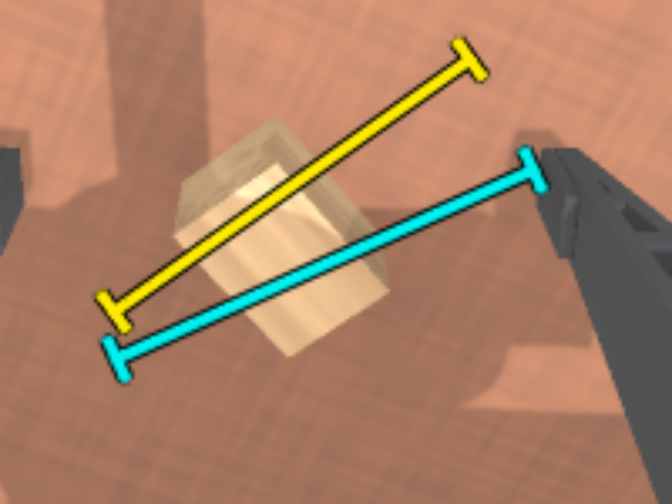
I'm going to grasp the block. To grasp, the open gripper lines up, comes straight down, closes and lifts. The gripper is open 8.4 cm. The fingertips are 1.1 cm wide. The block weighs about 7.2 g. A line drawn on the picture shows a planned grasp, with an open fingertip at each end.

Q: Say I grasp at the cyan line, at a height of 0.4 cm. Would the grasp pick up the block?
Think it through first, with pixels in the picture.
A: Open fingertips: (116, 359) and (533, 170)
Way in: clear.
The fingers overlap it by 1.4 cm from their tips.
Width at the pads: 2.2 cm
Once gripped, the pads press on it about 5° from head-on.
Weight: about 7.2 g
Center of mass: (282, 235), 1.3 cm horizontally from the middle of where it's gripped
The pads can hold that.
Answer: Yes
